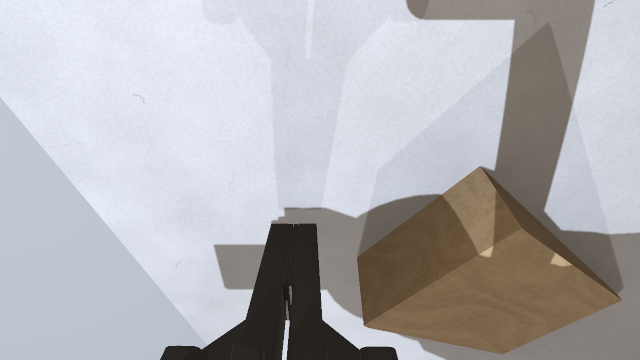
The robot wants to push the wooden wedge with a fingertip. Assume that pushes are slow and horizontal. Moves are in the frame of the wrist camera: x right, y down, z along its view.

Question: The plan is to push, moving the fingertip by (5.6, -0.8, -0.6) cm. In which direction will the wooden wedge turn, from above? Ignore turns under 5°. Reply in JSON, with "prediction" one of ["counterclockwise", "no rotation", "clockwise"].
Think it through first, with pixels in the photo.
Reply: The push goes from (295, 241) to (473, 219).
In the photo, it goes mostly right.
The center of mass is at (481, 282).
The push's line passes above the center of mass.
Pushing right, above the center of mass, turns it clockwise.
Answer: {"prediction": "clockwise"}
